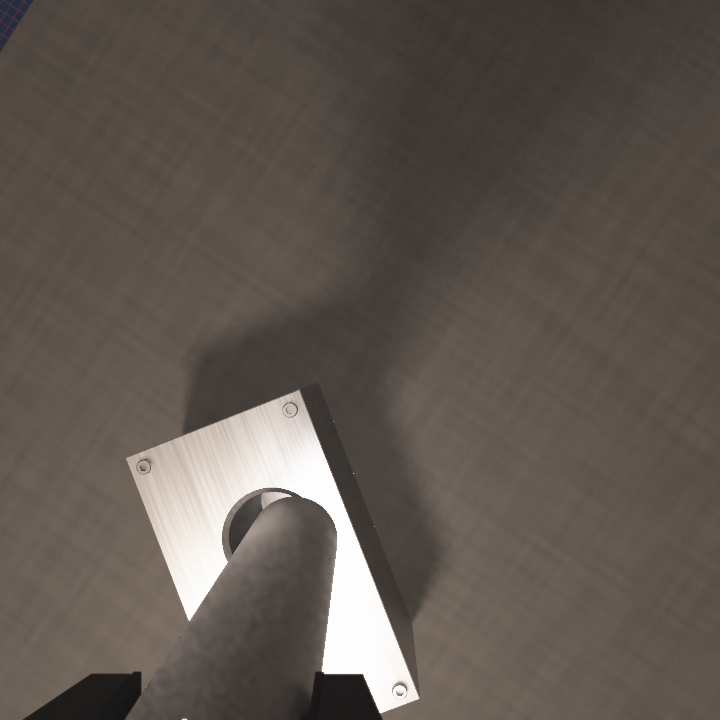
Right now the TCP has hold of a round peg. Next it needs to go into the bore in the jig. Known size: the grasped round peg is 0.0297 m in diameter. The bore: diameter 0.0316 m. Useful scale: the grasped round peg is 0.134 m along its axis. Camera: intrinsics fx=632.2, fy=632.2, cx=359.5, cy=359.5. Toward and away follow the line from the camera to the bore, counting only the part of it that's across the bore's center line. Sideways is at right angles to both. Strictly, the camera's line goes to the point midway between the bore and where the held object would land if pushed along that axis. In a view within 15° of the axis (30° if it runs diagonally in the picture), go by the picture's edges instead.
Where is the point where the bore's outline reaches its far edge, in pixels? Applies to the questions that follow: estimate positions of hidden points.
(250, 578)

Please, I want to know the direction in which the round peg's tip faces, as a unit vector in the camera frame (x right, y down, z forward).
[0.00, 0.00, 1.00]

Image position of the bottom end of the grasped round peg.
(294, 539)

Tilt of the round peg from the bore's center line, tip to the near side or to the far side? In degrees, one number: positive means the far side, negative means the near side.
1

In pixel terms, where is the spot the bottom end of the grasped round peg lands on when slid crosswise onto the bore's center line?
(271, 540)

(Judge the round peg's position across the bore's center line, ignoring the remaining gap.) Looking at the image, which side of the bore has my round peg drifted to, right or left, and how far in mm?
Right, 6.7 mm

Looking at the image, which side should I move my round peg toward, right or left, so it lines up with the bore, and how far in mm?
Left, 6.7 mm

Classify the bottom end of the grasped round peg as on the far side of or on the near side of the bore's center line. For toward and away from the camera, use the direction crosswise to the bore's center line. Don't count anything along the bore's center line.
Near side

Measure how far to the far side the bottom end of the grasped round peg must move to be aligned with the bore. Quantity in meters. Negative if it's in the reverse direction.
0.0042

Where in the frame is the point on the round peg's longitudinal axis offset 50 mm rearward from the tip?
(274, 594)

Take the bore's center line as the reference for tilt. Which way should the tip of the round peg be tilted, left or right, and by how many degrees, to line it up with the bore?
Right, 2 degrees

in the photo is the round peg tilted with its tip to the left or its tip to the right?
left

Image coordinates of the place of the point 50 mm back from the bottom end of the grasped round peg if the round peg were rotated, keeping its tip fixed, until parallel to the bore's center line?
(267, 594)

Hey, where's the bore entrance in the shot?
(272, 538)

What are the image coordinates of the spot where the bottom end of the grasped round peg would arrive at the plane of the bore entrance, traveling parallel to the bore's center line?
(295, 537)
